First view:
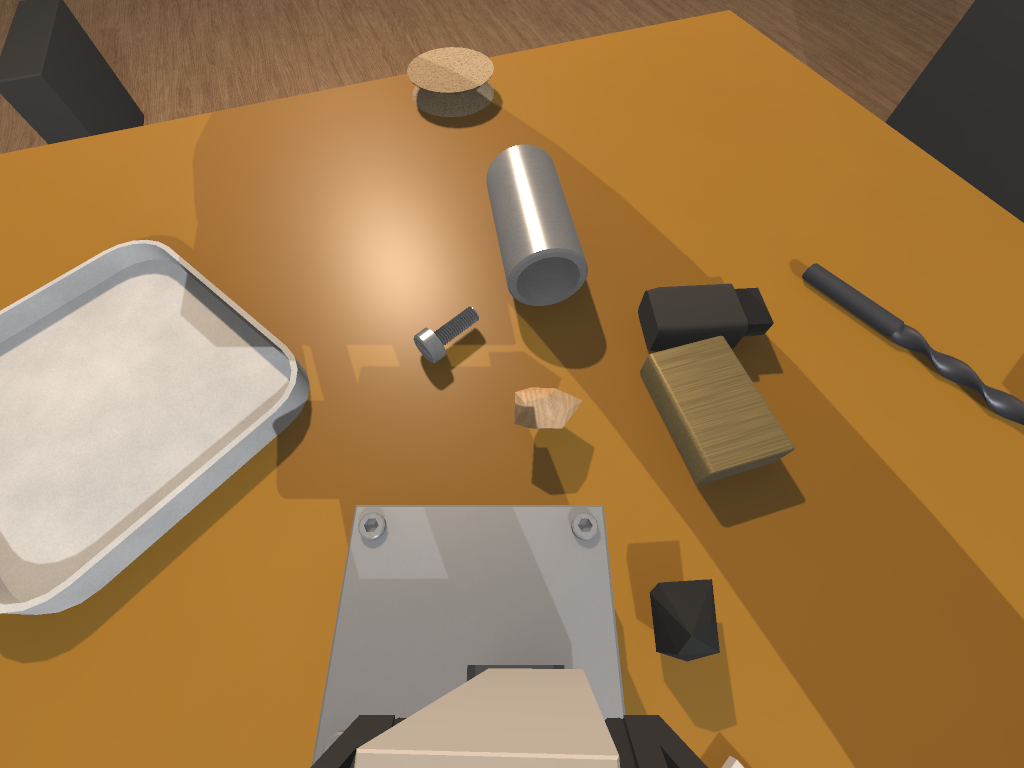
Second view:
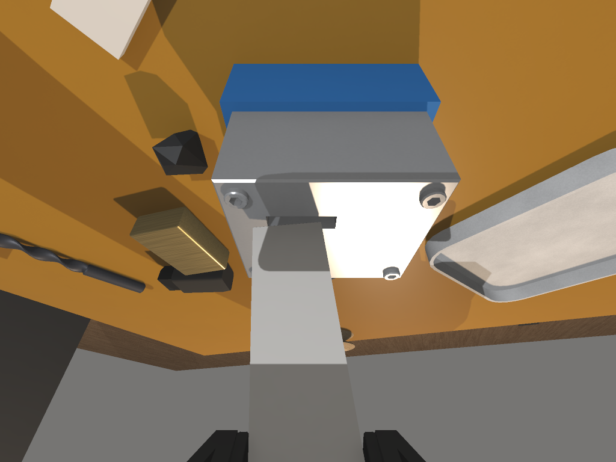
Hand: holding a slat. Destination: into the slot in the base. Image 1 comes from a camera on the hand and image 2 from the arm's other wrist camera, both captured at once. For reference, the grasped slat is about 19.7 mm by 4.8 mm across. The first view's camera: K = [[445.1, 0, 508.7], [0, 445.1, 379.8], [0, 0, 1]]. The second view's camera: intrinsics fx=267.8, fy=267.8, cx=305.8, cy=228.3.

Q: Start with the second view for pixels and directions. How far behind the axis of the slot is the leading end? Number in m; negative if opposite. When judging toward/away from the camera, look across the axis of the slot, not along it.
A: 0.0003
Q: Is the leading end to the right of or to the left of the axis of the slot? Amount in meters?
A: left, 0.0041 m
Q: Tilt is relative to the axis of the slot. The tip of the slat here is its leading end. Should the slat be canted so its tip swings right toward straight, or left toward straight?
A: Right
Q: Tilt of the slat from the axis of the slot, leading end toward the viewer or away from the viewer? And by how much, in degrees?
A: away, 1°
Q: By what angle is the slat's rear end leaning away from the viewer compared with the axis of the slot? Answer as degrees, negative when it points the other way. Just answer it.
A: -1
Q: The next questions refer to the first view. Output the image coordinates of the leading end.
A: (535, 682)
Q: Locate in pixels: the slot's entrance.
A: (515, 681)
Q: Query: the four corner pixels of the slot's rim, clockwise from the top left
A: (467, 665), (564, 665), (565, 699), (466, 699)
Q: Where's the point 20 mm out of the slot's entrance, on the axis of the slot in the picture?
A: (517, 693)
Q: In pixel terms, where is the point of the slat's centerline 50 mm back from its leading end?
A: (510, 736)
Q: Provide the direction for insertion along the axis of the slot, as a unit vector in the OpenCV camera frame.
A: [0.00, 0.49, 0.87]
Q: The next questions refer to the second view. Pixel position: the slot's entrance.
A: (301, 222)
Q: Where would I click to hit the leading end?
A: (287, 229)
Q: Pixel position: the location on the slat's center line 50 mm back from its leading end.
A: (305, 446)
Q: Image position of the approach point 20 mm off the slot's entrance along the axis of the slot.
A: (300, 284)
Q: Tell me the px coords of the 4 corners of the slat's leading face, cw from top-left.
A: (252, 227), (320, 221), (320, 231), (255, 237)
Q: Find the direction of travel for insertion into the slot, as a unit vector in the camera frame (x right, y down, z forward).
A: [0.00, -0.80, 0.60]
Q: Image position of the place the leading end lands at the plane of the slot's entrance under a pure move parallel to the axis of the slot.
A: (287, 222)
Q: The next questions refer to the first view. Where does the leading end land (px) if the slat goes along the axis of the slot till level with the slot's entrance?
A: (535, 681)
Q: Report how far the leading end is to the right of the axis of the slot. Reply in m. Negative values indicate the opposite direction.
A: 0.0041
